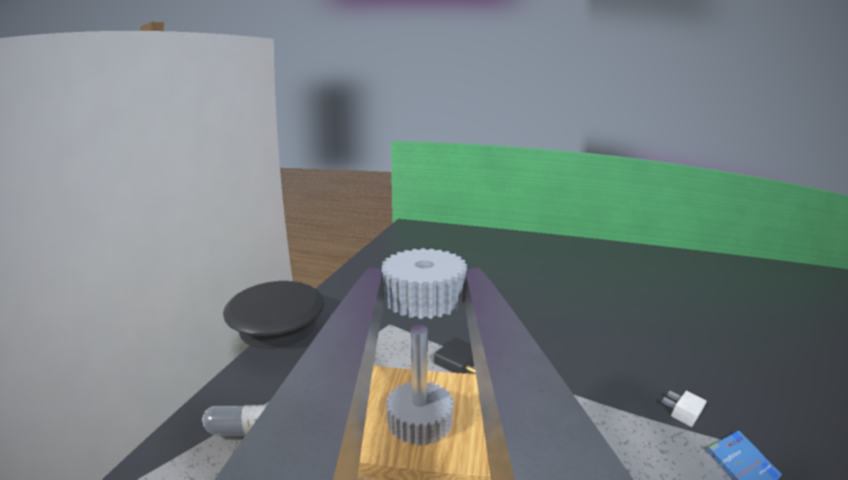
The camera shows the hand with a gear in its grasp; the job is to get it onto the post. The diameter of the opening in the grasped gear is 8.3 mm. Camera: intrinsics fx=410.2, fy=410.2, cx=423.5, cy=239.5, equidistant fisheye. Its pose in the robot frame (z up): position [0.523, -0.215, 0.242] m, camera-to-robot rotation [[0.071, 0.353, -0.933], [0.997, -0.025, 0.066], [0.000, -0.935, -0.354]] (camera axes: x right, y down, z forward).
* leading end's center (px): (424, 297)
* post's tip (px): (419, 329)
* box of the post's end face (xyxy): [410, 325, 427, 334]
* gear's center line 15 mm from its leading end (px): (424, 265)
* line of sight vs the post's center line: 57°
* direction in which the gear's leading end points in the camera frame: [0.00, 0.94, 0.35]
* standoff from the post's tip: 18.9 mm
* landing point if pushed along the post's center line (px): (424, 333)
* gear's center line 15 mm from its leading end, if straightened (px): (424, 266)
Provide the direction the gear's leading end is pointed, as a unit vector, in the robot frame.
[0.00, 0.00, -1.00]
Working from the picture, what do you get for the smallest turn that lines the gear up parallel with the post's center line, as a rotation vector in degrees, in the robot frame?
[0, 0, 0]
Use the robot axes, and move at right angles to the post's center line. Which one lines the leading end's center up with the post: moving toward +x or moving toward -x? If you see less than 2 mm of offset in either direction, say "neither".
-x
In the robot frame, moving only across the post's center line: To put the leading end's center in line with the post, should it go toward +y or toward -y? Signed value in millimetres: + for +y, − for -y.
-2.1
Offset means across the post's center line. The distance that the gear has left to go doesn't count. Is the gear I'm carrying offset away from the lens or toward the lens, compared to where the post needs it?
It's offset toward the lens.
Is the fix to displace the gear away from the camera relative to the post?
Yes
